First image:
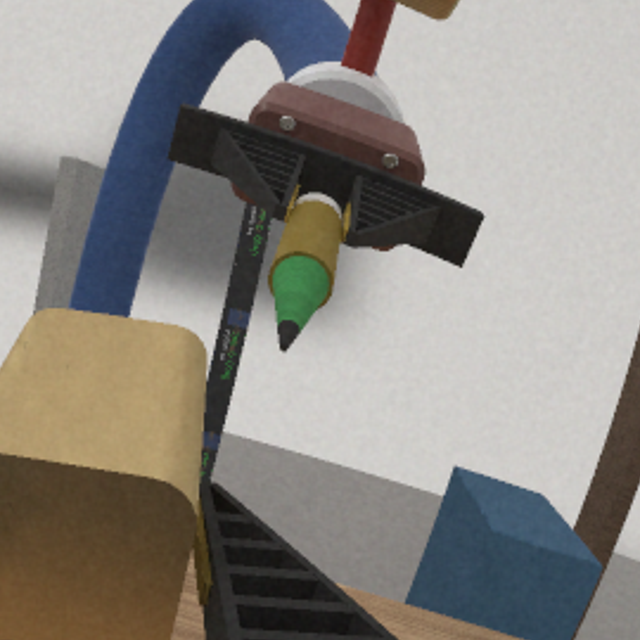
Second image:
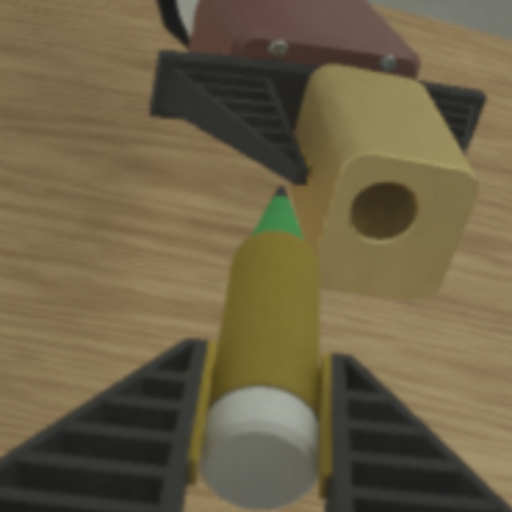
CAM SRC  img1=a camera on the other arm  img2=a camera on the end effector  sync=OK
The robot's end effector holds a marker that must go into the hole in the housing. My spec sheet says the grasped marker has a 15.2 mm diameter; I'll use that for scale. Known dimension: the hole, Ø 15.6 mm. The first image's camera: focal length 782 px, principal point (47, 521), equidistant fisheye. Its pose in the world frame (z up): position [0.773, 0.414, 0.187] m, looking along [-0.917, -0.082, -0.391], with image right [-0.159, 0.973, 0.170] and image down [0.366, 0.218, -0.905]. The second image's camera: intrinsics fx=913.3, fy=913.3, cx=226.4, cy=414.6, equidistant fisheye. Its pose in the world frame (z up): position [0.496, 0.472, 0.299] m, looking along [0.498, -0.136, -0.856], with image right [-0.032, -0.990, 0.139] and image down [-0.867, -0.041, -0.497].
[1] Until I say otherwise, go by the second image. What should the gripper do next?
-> Swing the marker's back end 6.1° right and 8.9° away from the camera, pivoting on its leading end. Shift the marker 19 mm right and 21 mm away from the camera. Then guide it straight in.
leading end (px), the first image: (283, 348)
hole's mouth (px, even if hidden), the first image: (130, 391)
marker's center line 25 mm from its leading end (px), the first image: (296, 298)
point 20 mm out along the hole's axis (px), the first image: (140, 347)
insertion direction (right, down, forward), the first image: [-0.20, 0.59, -0.78]
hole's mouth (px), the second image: (384, 213)
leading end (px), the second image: (281, 188)
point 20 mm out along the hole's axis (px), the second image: (404, 264)
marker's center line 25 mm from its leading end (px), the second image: (276, 245)
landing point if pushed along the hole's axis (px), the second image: (275, 161)
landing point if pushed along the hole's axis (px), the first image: (287, 374)
